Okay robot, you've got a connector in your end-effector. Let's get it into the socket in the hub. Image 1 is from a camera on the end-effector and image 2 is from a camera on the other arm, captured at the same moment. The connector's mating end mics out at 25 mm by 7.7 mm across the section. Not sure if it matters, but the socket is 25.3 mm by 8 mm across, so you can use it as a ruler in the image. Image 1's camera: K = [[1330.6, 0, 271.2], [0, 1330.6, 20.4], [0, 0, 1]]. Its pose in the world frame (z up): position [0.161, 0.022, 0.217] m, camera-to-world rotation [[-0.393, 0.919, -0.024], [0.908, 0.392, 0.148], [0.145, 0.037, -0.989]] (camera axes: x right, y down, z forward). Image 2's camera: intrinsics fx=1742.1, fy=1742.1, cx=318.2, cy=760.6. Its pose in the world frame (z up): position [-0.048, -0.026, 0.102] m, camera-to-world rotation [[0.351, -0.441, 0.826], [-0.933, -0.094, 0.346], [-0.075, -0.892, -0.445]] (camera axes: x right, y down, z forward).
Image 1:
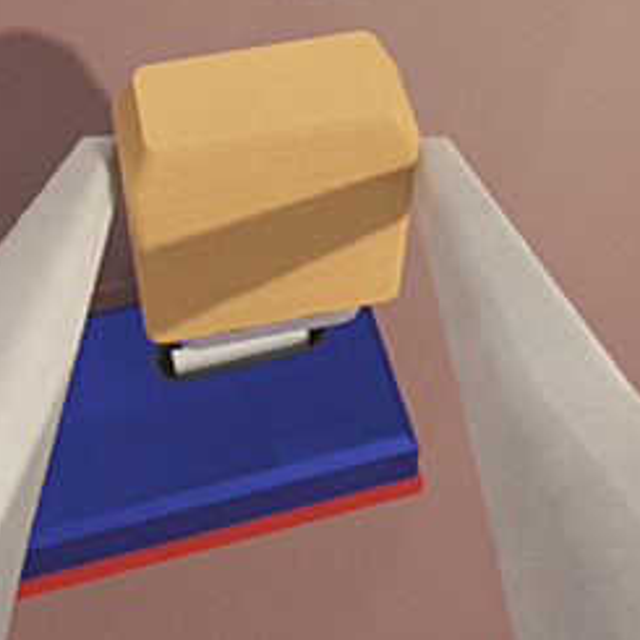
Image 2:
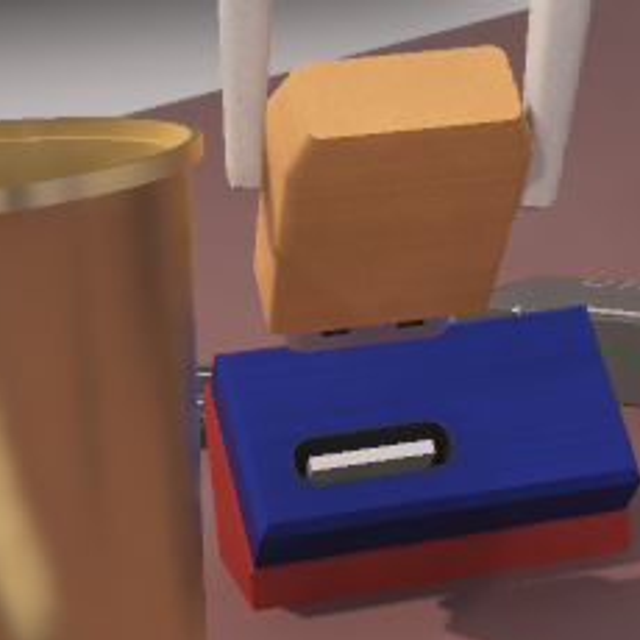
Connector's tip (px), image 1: [265, 310]
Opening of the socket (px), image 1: [239, 339]
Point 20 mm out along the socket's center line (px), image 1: [231, 268]
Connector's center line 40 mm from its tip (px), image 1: [264, 130]
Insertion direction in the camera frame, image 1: [0.04, 0.67, 0.74]
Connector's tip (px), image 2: [364, 323]
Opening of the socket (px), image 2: [373, 452]
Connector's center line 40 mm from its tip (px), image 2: [399, 133]
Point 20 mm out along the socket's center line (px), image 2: [394, 383]
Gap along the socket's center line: 22.5 mm
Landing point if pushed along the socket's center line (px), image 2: [343, 404]
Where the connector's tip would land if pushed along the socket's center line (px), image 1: [272, 390]
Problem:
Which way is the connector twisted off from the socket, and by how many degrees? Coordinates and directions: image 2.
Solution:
Clockwise, 2°
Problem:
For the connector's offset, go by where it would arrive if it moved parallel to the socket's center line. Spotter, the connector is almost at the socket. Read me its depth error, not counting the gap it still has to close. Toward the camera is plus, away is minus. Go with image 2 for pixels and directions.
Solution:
-6.8 mm
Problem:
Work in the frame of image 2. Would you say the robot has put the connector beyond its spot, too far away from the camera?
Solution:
Yes
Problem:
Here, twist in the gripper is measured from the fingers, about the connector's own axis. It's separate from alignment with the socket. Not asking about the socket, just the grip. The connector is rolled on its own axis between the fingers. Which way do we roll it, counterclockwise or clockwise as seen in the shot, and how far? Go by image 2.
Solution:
Clockwise, 12°
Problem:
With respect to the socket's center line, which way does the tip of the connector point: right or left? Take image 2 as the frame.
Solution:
Right
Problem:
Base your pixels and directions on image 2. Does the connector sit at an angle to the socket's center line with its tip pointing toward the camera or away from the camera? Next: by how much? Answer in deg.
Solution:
Toward, 1°
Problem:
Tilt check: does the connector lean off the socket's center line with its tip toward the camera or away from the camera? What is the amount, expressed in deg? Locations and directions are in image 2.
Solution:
Toward, 1°
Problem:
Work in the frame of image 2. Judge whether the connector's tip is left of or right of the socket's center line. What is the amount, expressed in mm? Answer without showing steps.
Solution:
Left, 6.6 mm
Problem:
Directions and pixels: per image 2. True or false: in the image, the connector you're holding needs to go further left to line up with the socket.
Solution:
False
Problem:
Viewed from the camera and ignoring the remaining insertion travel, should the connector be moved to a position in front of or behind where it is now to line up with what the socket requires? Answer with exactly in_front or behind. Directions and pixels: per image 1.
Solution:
behind
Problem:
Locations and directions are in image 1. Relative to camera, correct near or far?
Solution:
Far
